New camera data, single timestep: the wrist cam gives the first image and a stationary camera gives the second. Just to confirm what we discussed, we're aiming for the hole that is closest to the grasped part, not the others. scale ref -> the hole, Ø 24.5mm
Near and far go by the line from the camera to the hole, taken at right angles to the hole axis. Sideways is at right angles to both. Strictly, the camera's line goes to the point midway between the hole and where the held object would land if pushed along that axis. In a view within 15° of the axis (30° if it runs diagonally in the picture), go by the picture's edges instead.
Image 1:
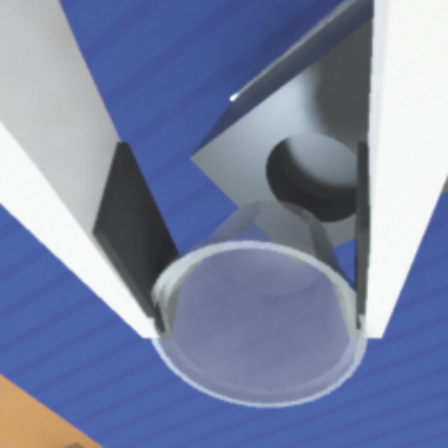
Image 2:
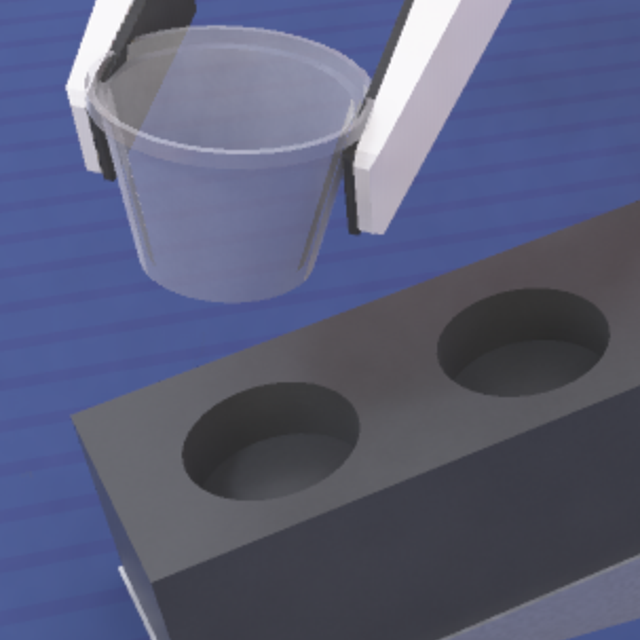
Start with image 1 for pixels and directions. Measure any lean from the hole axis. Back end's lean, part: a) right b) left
a
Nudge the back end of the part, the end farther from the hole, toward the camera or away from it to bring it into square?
Away from it
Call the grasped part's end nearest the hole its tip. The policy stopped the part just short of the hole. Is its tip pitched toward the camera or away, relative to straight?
Its tip is pitched away from the camera.
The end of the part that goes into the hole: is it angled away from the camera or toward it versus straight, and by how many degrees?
Away from the camera, 12°
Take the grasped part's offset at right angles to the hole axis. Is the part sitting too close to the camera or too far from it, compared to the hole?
Too close
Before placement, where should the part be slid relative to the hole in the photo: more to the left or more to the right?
It should be slid more to the right.
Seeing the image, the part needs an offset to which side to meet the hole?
The right
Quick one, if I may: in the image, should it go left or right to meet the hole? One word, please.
right
